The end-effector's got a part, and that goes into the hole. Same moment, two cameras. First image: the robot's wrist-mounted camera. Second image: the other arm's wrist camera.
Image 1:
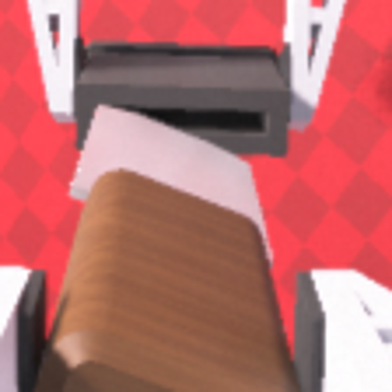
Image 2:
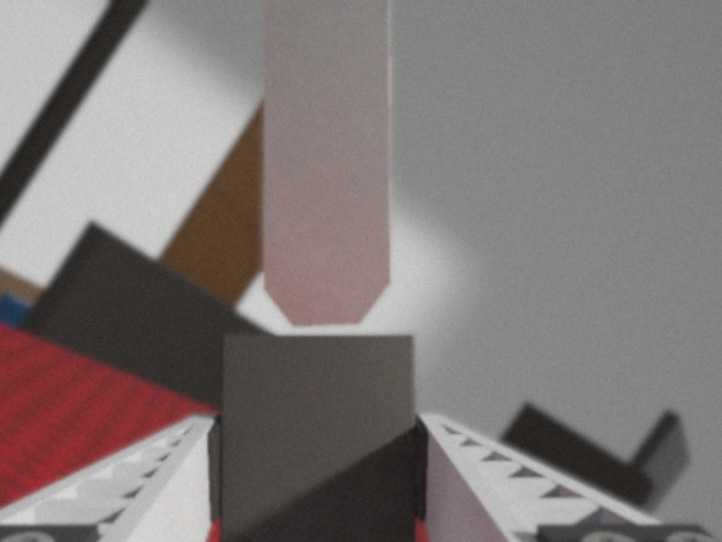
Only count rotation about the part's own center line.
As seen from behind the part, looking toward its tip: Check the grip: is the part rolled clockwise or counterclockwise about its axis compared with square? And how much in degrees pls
Clockwise, 21°
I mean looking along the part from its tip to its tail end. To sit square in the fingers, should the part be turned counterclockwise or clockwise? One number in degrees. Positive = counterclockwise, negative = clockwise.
-21
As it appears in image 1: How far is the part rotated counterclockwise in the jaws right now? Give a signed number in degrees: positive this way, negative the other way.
-21
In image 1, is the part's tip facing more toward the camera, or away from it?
Away
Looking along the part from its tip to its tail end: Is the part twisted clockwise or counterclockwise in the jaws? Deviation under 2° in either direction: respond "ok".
Counterclockwise
